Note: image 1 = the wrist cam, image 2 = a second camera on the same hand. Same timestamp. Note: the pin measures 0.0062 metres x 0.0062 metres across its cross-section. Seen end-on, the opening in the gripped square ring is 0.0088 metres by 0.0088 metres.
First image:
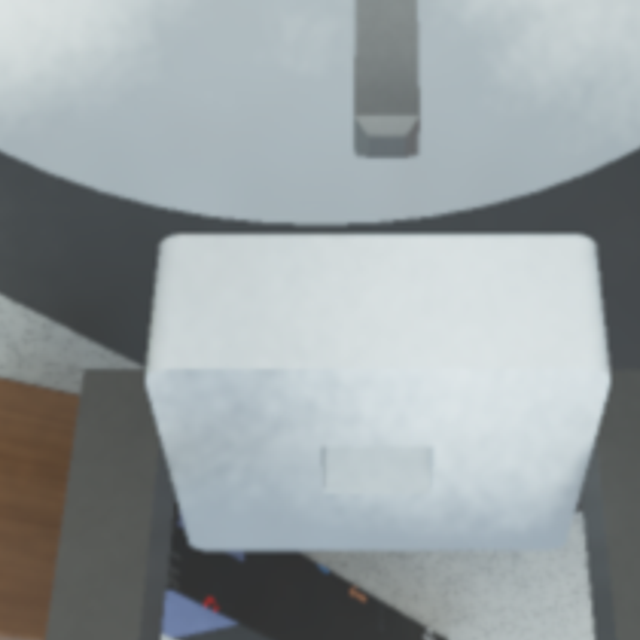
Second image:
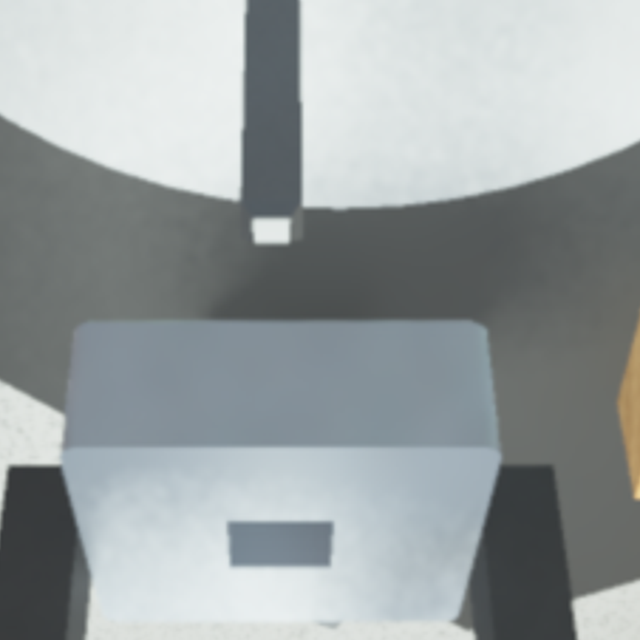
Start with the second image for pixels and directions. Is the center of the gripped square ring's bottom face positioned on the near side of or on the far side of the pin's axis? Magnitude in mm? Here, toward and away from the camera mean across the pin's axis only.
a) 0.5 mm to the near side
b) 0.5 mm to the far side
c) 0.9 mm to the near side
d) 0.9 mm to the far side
d
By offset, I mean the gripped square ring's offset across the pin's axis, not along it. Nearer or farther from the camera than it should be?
farther
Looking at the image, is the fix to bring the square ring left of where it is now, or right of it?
The fix is to bring it left.
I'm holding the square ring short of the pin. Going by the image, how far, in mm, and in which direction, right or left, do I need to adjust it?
0.8 mm, left
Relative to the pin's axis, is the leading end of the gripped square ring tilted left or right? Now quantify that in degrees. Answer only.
0°
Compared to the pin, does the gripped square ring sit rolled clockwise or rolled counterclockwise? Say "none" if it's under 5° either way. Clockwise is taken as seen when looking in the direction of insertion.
none
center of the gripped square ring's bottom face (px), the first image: [377, 342]
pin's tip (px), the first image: [386, 147]
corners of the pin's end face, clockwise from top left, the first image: [368, 135], [405, 135], [405, 158], [368, 158]
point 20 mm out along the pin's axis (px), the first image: [387, 333]
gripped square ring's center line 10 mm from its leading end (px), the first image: [377, 452]
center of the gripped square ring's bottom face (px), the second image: [280, 425]
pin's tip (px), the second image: [271, 230]
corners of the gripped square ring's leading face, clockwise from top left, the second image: [71, 319], [488, 319], [446, 510], [113, 510]
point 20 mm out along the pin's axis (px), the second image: [270, 405]
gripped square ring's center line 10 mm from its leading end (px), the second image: [280, 528]
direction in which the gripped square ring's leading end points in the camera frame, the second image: [0.00, -0.80, 0.60]
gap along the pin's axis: 21.5 mm
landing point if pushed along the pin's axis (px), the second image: [280, 236]
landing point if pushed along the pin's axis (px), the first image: [377, 141]
